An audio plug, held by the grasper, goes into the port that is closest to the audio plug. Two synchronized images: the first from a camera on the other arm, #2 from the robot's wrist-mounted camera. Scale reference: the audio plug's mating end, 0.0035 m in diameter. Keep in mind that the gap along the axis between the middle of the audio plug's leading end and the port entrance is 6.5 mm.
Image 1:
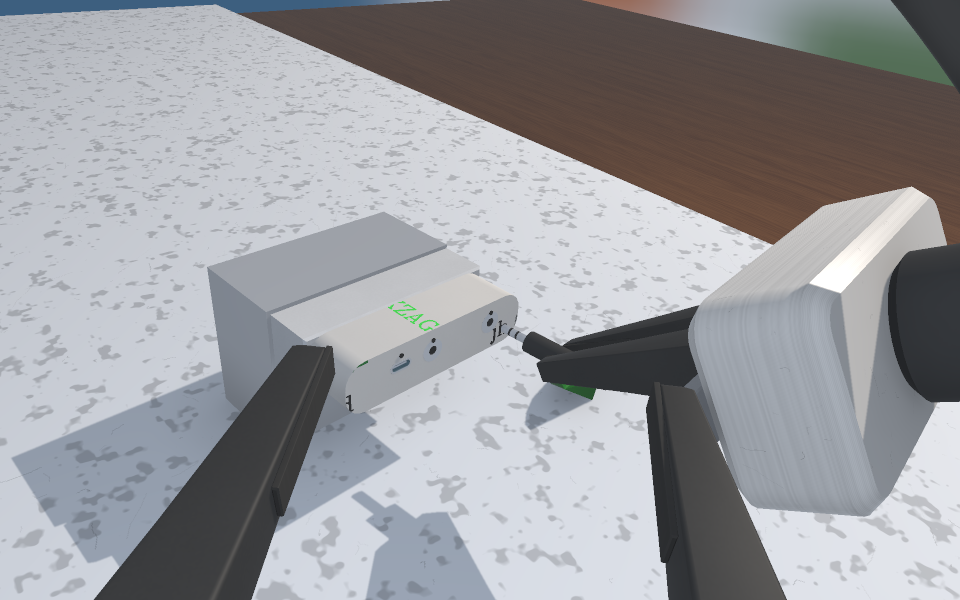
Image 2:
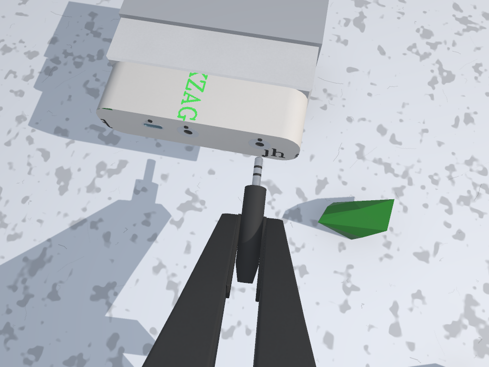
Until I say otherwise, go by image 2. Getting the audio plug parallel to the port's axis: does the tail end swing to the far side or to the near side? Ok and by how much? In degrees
near side, 1 degree
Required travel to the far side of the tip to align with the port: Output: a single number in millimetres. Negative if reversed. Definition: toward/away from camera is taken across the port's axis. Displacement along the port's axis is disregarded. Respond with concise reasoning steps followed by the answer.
Image 2: tip at (259, 157), port at (259, 144)
Image 1: tip at (502, 327), port at (489, 322)
Let g be the gap along the axis, d the offset away from image 2's camera, and s the offset to the right in image 2
s ≈ 0.9 mm
In image 2 it looks 5.7 mm out along the axis: 0.9 g + 0.43 d = 5.7
In image 1 it looks -0.8 mm across the axis (down is positive): 0.8 d - 0.6 s = -0.8
Solving: g = 6.5 mm, d = -0.3 mm
Answer: 0.3
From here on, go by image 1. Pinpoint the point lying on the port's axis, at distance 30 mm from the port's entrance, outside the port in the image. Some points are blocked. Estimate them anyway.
(543, 353)
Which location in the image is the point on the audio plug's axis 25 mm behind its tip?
(550, 352)
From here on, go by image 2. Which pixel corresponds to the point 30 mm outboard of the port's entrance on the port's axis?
(246, 209)
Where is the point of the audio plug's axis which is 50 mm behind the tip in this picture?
(245, 276)
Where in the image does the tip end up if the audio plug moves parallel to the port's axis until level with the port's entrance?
(261, 144)
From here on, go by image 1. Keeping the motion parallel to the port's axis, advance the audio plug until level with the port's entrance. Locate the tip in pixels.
(491, 321)
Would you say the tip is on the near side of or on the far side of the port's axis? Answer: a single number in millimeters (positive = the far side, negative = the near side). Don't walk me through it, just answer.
0.5
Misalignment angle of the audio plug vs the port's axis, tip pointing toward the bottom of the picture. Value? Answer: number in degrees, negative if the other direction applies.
2
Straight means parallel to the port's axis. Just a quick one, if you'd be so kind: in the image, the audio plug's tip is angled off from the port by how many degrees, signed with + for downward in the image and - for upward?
+2°
